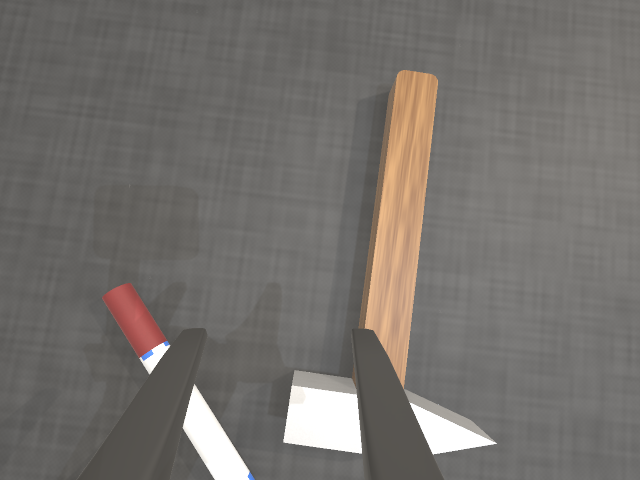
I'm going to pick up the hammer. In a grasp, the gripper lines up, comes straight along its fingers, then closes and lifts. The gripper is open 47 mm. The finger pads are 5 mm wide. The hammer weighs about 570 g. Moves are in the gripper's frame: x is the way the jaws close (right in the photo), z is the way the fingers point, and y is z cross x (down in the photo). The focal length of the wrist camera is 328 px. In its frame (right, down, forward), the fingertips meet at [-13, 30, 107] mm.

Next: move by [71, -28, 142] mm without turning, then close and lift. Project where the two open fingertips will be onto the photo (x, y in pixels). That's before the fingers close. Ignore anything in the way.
[373, 110] and [449, 112]

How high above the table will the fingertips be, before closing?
12 mm

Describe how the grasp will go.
It swings in the fingers, since they grip too far from its center of mass.

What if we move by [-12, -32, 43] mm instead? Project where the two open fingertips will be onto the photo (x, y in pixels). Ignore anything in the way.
[185, 178] and [314, 180]

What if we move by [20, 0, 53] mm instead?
[281, 233] and [384, 234]
